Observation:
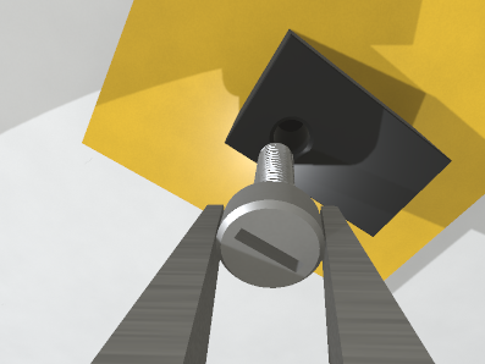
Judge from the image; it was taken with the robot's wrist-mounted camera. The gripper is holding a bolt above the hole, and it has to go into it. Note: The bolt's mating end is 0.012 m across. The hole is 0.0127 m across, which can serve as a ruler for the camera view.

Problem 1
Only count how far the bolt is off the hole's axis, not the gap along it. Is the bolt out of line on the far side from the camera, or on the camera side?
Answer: On the far side from the camera, 4 mm.

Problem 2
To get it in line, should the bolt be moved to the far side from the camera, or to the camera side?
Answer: To the camera side, 4 mm.

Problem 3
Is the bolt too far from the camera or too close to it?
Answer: Too far from the camera, by 4 mm.

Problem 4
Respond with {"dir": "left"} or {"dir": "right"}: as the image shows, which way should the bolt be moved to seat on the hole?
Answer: {"dir": "right"}

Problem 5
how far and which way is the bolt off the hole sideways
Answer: 5 mm left

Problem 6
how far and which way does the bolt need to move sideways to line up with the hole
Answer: 5 mm right
